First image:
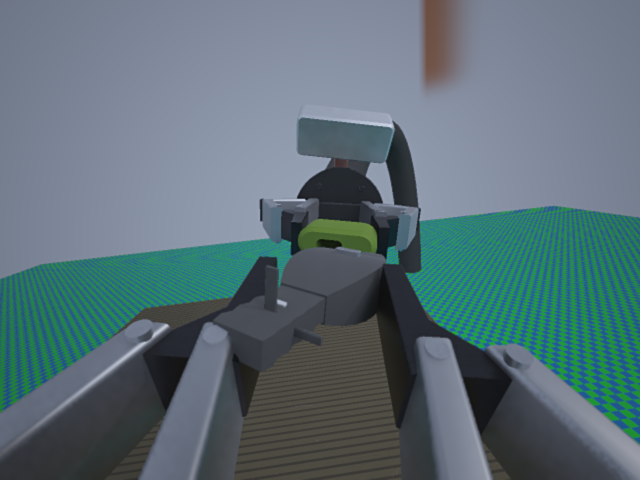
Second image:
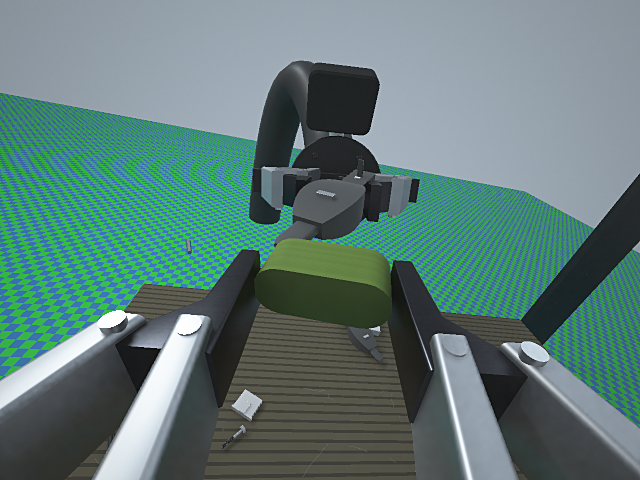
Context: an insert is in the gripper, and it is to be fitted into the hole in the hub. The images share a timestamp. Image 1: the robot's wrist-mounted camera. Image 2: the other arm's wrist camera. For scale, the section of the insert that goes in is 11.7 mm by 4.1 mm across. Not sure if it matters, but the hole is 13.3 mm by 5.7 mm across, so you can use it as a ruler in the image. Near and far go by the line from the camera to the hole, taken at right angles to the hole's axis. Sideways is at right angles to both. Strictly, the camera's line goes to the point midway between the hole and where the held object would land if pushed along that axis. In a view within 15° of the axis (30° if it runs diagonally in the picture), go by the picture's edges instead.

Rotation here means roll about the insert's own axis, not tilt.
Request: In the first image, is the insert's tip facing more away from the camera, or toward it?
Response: Away

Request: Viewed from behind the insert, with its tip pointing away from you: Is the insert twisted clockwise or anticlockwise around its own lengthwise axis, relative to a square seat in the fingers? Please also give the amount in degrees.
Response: Clockwise, 2°

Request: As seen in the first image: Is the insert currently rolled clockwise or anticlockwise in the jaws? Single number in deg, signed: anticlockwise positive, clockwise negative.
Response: -2
